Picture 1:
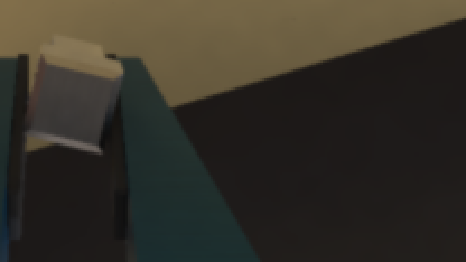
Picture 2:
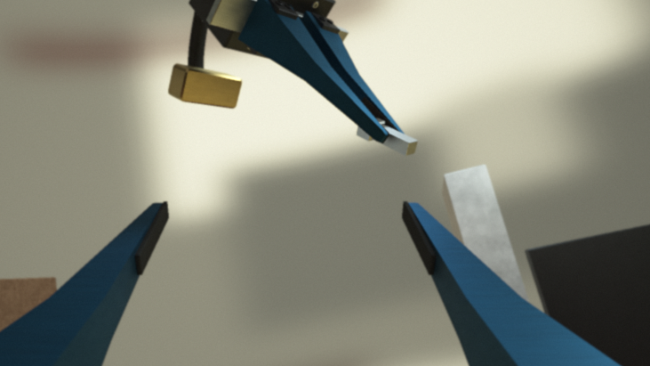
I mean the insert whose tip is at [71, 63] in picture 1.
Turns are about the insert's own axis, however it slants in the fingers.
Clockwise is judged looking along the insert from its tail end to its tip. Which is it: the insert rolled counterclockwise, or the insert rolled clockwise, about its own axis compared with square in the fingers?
clockwise
